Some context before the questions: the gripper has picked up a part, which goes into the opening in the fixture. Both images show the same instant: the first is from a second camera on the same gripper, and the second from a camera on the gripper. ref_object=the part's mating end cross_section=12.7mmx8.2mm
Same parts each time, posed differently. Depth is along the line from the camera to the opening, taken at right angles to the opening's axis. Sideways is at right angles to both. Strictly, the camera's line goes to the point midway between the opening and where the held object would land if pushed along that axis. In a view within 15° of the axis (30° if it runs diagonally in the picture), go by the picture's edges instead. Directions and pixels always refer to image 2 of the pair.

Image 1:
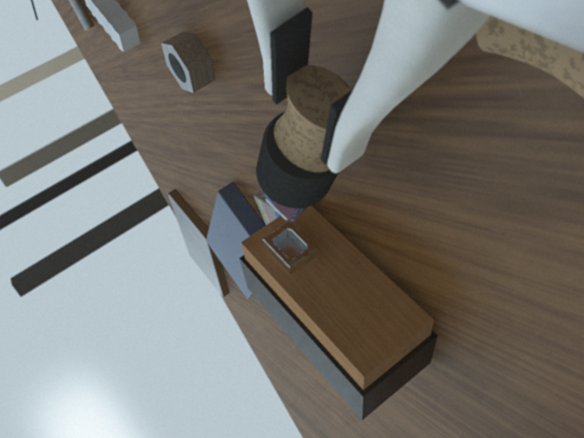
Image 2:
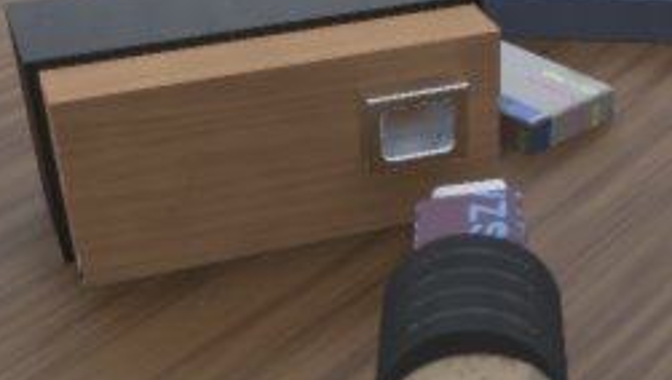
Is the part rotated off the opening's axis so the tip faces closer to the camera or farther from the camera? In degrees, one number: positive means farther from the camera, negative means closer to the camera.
13
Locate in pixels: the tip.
(471, 203)

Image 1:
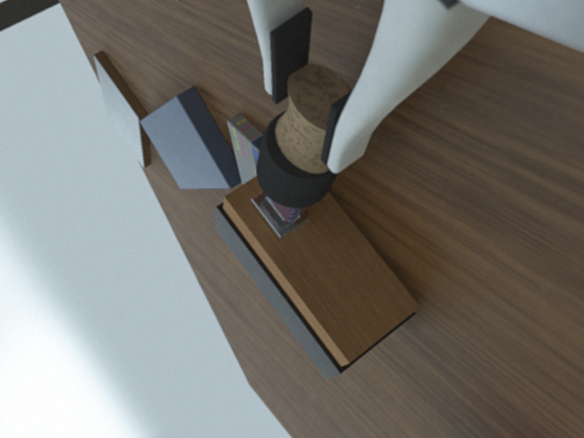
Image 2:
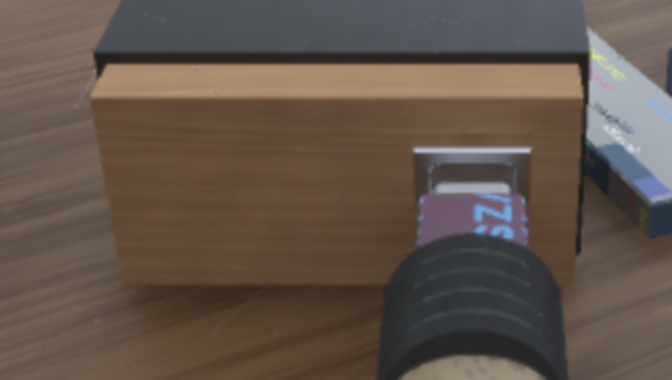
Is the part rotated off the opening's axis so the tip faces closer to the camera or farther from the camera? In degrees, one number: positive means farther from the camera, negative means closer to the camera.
0
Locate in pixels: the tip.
(472, 203)

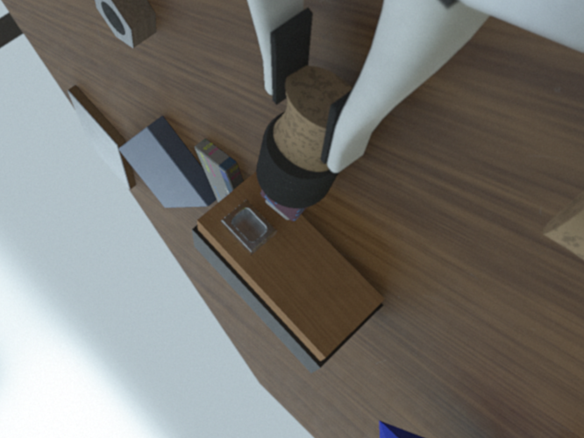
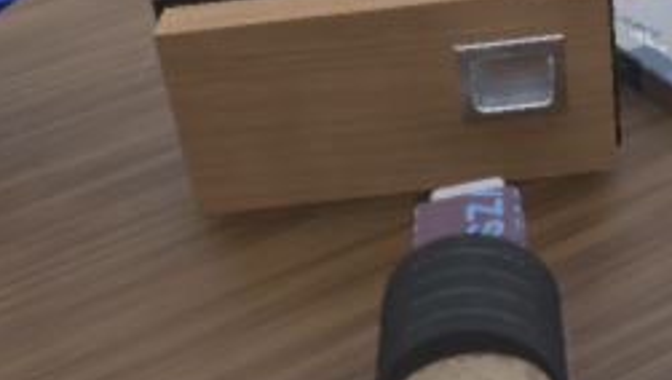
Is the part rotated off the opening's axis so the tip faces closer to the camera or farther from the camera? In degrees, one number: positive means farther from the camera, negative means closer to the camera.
-1
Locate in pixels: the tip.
(471, 203)
